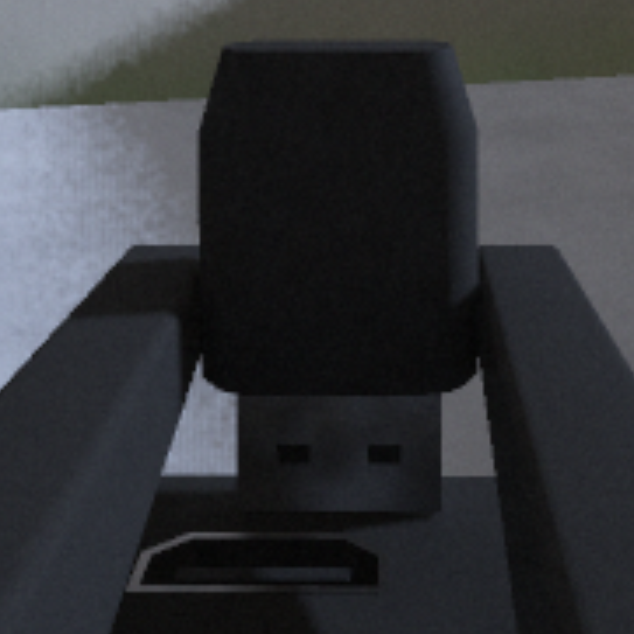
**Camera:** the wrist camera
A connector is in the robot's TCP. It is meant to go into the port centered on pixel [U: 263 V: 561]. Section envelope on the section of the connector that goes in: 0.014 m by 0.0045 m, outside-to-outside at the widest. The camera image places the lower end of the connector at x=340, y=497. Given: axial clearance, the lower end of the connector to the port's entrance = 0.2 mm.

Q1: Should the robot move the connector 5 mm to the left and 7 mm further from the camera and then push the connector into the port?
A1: No. That move goes the wrong way. Shift the connector 5 mm to the left and 7 mm nearer to the camera. Then push it straight in.

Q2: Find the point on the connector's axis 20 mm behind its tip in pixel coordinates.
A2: x=339, y=219

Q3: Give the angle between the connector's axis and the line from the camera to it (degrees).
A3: 62

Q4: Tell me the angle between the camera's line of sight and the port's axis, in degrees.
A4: 59

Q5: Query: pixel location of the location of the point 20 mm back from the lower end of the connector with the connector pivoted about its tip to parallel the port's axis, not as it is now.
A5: x=340, y=219

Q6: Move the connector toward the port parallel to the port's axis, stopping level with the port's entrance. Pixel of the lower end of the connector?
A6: x=340, y=500
